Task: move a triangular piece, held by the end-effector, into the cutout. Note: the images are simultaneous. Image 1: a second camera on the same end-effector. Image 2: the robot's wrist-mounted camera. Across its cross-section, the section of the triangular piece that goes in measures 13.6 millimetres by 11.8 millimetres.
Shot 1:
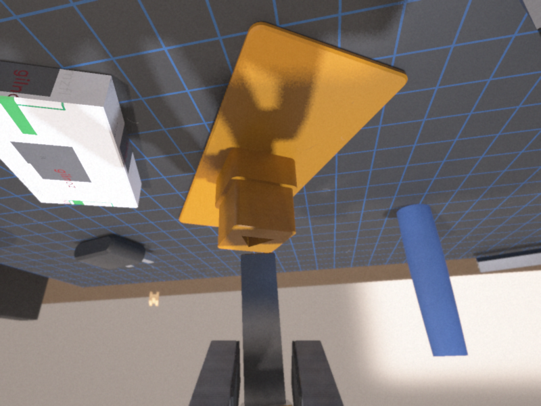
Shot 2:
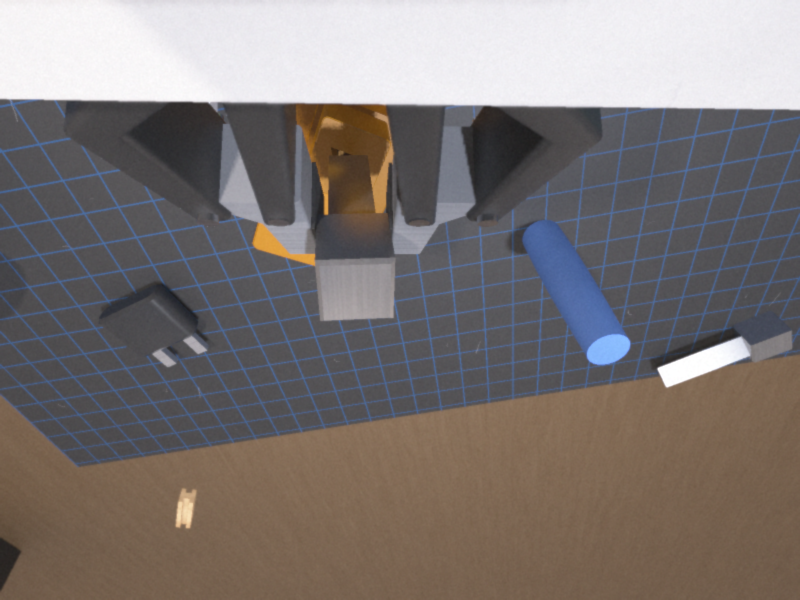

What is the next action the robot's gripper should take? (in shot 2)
Turn the triangular piece 21.3° clockwise, as seen from its tail end. Shift the triangular piece 1.0 mm left and 2.8 mm farther from the camera. Then guide it straight in.
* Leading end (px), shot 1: (257, 255)
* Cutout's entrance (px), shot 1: (255, 241)
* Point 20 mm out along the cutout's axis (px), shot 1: (255, 289)
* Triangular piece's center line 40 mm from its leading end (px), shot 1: (263, 366)
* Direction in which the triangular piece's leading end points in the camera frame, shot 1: [-0.06, -0.90, 0.44]
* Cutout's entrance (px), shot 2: (345, 164)
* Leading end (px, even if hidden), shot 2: (348, 165)
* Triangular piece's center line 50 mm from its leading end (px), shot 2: (353, 239)
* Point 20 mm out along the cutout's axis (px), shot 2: (345, 188)
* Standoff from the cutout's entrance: 7.3 mm
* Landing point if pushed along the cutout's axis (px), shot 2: (348, 157)
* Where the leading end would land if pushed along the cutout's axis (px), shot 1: (257, 238)
